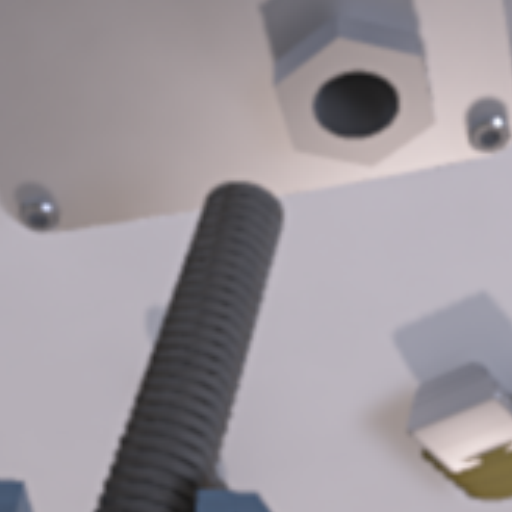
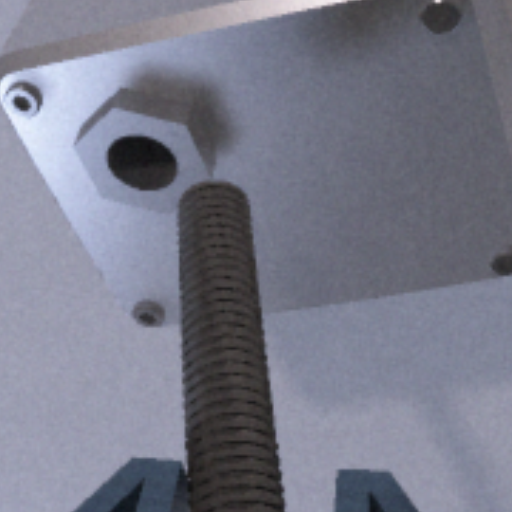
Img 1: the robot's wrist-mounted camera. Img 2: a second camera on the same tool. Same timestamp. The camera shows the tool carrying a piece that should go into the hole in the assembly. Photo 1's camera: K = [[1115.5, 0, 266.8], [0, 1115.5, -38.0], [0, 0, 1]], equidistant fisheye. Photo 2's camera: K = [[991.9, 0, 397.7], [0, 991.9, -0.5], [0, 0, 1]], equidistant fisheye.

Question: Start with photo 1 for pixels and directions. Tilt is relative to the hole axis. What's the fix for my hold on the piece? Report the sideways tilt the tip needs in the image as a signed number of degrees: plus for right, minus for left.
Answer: -11°
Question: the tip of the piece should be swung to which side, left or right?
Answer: left
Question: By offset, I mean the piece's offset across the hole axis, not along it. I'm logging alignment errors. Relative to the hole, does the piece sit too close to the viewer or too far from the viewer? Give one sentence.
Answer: It sits too far from the viewer.
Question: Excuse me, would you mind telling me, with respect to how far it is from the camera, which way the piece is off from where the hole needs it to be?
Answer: Too far from the camera
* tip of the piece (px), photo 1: (245,208)
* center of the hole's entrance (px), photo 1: (356,105)
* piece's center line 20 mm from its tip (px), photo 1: (194,371)
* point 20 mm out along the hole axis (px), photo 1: (369,248)
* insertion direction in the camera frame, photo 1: [0.01, -0.52, 0.85]
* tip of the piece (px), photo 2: (213,205)
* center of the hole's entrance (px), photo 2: (141,163)
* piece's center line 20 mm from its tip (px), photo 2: (223,349)
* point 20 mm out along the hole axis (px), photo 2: (104,286)
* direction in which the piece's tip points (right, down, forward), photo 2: [-0.18, -0.51, 0.84]
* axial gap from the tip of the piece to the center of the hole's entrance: 1.09 cm
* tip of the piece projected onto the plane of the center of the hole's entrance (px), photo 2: (228,140)
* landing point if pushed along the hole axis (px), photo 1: (247,135)
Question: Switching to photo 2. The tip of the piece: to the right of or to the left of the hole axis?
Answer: right
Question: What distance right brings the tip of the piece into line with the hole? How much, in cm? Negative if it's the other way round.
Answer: -0.91
